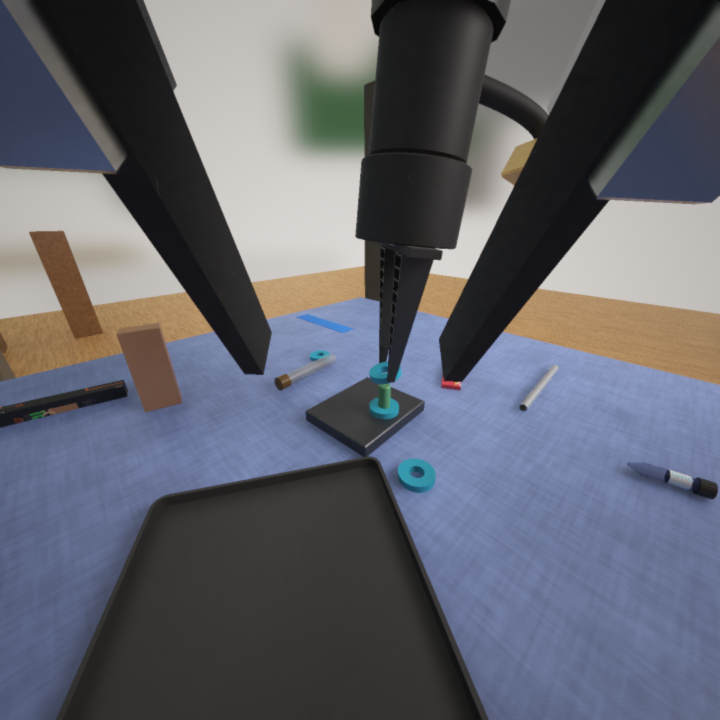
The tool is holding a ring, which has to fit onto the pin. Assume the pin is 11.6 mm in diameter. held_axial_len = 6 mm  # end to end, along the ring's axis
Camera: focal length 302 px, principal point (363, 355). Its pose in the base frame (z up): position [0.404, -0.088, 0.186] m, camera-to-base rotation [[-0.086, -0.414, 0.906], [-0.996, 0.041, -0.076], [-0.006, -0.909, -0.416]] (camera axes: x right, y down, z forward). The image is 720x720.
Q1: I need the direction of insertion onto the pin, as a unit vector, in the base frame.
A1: [0.00, 0.00, -1.00]
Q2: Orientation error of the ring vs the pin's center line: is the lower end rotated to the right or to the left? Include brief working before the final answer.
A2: Lower end at (386, 375)
10 mm back along its center line: (384, 366)
If it were straight, that would be at (386, 365)
The difference has a component of 2.3 px to the left
At about 1.12 px/mm, that's 2.3 / 1.12 = 2.1 mm
Its upper end leans asin(2.1 / 10) = 12° that way, so its lower end points to the right
=> right
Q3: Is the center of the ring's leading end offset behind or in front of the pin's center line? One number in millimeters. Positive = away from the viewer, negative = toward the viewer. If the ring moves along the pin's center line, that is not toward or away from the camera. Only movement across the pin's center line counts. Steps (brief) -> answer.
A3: Lower end at (386, 375), pin at (384, 384)
Gap along the axis ≈ 12.6 mm
Pushed straight on, it lands at (385, 387)
Its miss has a component of 2.5 px toward the viewer
Scale that way ≈ 0.54 px/mm
Offset = 2.5 / 0.54 = 4.6 mm
=> -4.6
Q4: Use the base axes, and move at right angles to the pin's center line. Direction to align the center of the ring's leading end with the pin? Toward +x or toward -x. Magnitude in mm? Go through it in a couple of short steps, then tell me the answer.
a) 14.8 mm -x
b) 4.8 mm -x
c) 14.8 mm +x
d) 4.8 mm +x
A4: Move to the right ≈ -1.1 mm, along [-0.17, -0.99, 0.00]
Move away from the viewer ≈ 4.7 mm, along [0.99, -0.17, 0.00]
x: -1.1 × -0.17 + 4.7 × 0.99 = 4.8 mm
=> d
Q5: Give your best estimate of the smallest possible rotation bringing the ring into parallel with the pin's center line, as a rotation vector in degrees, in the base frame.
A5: [12, 1, 0]
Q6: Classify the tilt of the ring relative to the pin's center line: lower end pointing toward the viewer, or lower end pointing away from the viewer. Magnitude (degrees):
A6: away, 3°
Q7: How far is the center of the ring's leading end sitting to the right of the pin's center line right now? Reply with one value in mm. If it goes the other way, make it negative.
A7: 1.1
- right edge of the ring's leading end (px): (401, 373)
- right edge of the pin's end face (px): (389, 385)
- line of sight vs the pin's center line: 60°
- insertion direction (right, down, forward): [0.01, 0.91, 0.42]
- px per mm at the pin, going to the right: 1.1
